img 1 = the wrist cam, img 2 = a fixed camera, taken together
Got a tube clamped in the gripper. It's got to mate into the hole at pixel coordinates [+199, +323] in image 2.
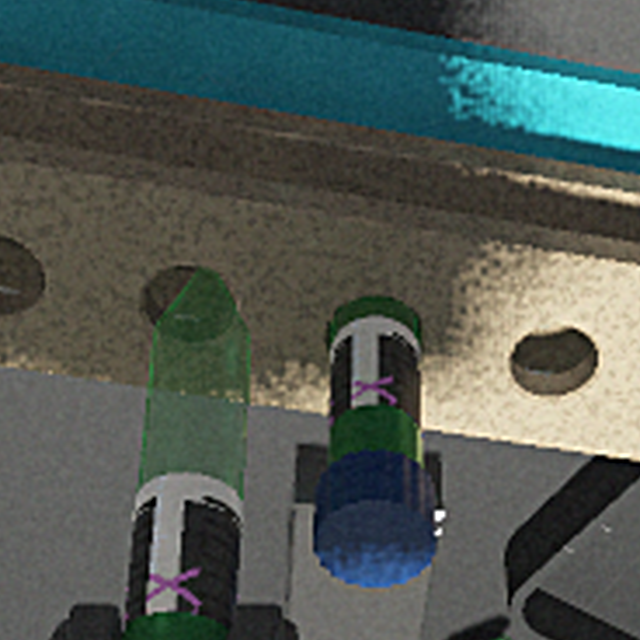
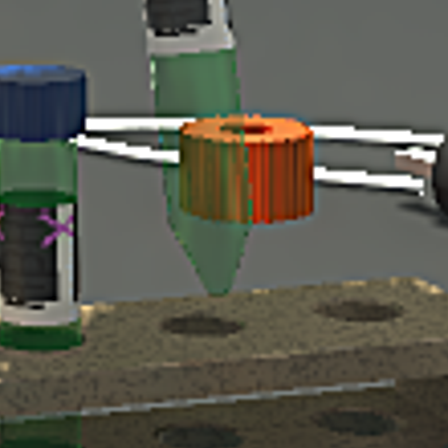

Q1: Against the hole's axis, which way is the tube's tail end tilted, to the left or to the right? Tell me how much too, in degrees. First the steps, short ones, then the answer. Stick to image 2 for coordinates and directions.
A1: Tip at [219, 293]
30 mm back along its center line: [196, 89]
If it were straight, that would be at [218, 92]
The difference has a component of 22.7 px to the left
At about 7.12 px/mm, that's 22.7 / 7.12 = 3.2 mm
Its tail end leans asin(3.2 / 30) = 6° that way, so its tip points to the right
Answer: 6 degrees left
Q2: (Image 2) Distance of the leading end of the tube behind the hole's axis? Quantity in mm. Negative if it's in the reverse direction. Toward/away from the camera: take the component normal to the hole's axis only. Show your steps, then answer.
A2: Image 2: tip at [219, 293], hole at [199, 323]
Image 1: tip at [207, 275], hole at [189, 308]
Let g be the gap along the axis, d the offset away from image 2's camera, and s the offset to the right in image 2
s ≈ 2.9 mm
In image 2 it looks 4.4 mm out along the axis: 0.96 g + 0.28 d = 4.4
In image 1 it looks -4.3 mm out along the axis: 0.59 g + 0.74 d - 0.32 s = -4.3
Solving: g = 7.7 mm, d = -10.7 mm
Answer: -10.7
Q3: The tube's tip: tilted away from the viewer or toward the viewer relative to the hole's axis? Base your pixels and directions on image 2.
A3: Toward
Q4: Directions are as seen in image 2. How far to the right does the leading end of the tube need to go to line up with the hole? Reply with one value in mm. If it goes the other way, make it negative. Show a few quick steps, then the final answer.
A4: Tip at [219, 293], hole at [199, 323]
Gap along the axis ≈ 7.7 mm
Pushed straight in, it lands at [219, 344]
Its miss has a component of 20.0 px to the right
Scale that way ≈ 6.97 px/mm
Offset = 20.0 / 6.97 = 2.9 mm
Answer: -2.9
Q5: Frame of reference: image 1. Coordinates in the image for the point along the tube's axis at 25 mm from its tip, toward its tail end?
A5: [195, 431]
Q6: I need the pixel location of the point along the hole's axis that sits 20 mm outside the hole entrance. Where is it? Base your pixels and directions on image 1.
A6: [176, 403]
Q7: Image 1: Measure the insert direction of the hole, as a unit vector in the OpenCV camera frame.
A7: [0.00, -0.75, 0.66]
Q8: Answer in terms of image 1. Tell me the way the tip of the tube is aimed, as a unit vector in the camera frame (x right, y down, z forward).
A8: [0.00, -0.86, 0.51]
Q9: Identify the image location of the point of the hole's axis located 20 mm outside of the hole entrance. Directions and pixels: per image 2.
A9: [199, 194]
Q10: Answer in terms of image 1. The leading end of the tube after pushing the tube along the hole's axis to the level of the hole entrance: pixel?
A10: [212, 240]
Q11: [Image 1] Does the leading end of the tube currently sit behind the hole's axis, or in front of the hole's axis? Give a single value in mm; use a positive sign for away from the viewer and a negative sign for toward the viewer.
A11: -11.1
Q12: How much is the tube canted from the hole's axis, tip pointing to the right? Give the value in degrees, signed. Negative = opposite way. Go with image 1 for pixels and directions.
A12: -2
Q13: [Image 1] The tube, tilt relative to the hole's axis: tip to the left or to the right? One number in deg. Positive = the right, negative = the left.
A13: -2
